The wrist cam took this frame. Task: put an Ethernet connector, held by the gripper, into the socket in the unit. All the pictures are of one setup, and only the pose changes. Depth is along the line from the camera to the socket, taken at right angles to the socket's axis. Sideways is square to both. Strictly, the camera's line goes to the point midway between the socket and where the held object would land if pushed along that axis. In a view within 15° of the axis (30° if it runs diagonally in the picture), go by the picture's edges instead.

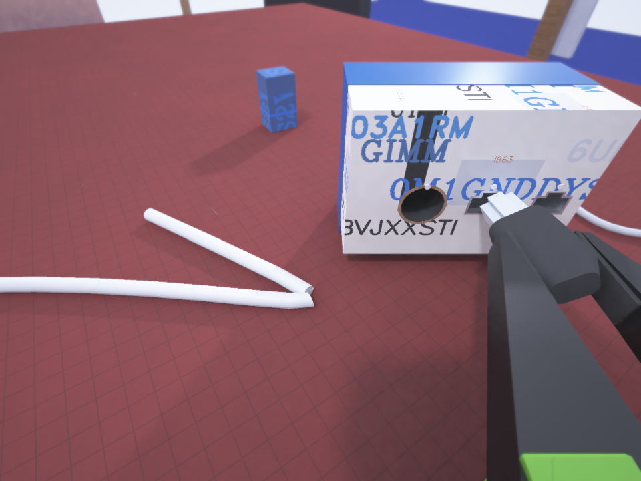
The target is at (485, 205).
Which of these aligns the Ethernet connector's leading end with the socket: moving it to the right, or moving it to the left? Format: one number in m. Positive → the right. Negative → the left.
-0.0034

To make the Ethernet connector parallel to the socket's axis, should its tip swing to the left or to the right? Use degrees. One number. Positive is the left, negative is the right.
-6

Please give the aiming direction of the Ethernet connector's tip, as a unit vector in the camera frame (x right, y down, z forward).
[0.01, -0.57, 0.82]

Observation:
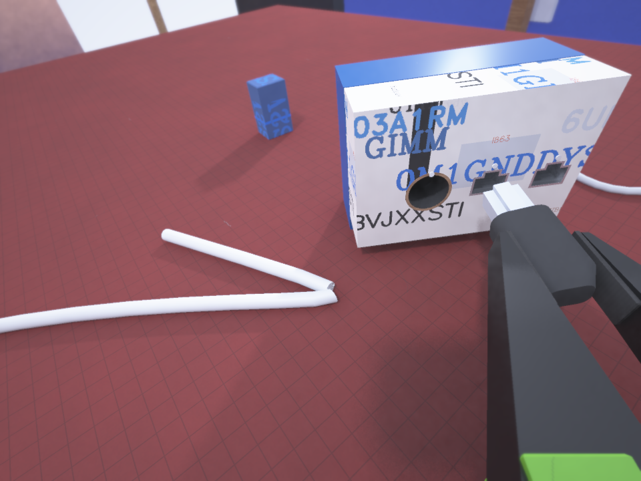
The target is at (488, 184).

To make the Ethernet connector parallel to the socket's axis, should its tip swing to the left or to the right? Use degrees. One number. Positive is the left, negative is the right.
+3

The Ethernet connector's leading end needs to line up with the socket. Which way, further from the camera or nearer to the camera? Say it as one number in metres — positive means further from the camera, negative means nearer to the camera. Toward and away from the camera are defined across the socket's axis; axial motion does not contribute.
+0.0031

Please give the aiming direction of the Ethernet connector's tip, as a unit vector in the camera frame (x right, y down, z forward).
[-0.02, -0.71, 0.71]

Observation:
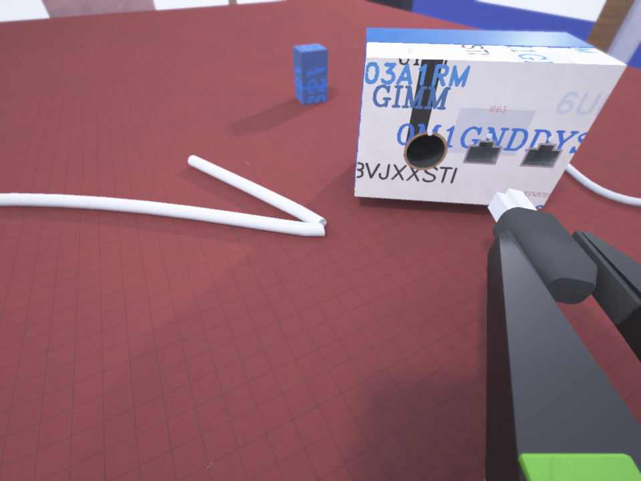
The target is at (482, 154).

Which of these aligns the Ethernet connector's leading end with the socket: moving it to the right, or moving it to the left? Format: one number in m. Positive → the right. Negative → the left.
-0.0002

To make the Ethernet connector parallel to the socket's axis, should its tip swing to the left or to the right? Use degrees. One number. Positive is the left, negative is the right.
-4

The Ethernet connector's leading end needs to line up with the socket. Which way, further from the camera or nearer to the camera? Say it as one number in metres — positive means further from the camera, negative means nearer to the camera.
-0.0050

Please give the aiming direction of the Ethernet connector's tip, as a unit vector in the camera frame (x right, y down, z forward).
[0.10, -0.61, 0.79]

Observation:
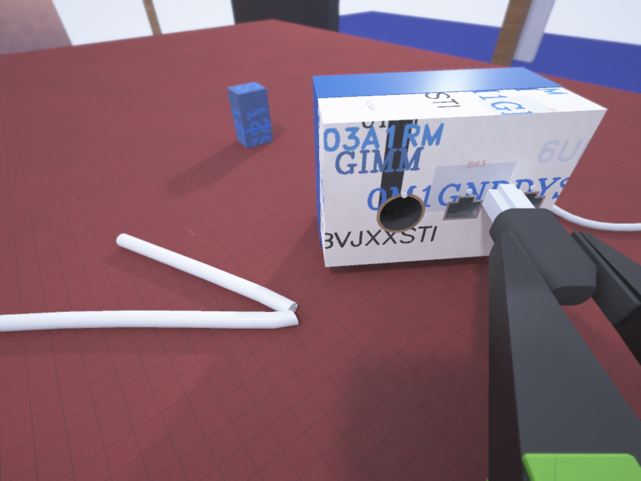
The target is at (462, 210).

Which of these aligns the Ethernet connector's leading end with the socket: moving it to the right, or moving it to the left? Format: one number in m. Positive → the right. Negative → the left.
-0.0129

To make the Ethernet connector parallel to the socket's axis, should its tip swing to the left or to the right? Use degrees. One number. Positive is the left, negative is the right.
+5

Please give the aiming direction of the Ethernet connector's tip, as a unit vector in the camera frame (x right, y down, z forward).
[0.00, -0.69, 0.73]

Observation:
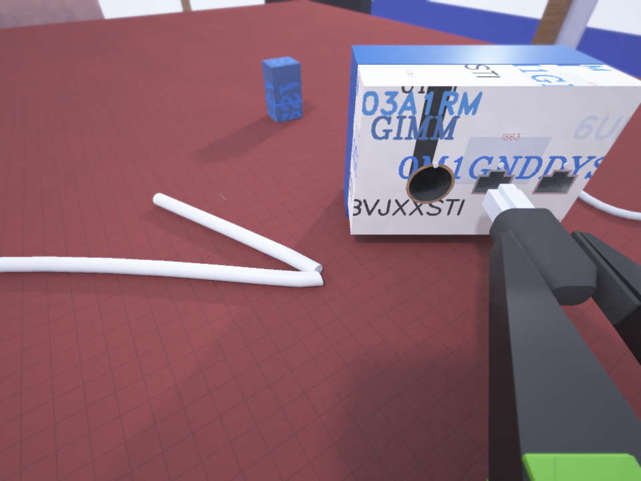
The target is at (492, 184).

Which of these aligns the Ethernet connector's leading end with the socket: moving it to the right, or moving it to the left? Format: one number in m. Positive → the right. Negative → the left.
0.0000

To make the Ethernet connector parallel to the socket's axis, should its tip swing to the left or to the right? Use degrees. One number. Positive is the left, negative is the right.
0

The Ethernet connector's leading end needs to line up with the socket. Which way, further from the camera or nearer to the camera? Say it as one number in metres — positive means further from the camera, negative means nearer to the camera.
0.0000

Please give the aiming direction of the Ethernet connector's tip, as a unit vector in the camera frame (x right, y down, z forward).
[0.00, -0.69, 0.73]

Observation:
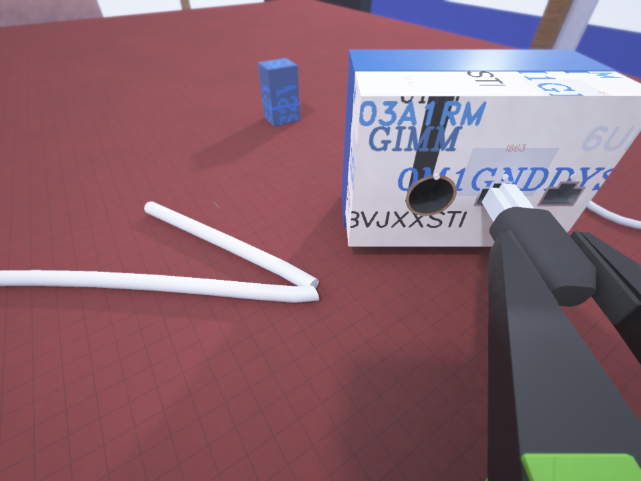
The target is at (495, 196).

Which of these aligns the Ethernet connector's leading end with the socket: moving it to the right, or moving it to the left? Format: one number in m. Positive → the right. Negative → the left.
-0.0014

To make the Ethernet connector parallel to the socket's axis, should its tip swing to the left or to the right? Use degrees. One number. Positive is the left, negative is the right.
0

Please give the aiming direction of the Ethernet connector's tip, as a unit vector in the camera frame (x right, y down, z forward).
[0.00, -0.69, 0.72]

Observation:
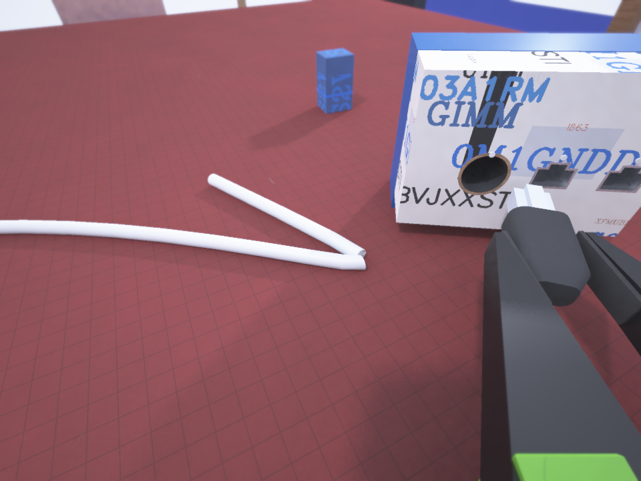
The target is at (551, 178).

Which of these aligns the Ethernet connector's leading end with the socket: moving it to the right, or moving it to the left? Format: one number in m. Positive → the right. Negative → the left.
+0.0095

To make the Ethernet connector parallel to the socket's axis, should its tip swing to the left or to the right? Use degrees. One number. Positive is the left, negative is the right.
+7

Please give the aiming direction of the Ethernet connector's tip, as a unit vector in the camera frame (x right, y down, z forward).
[0.29, -0.67, 0.69]
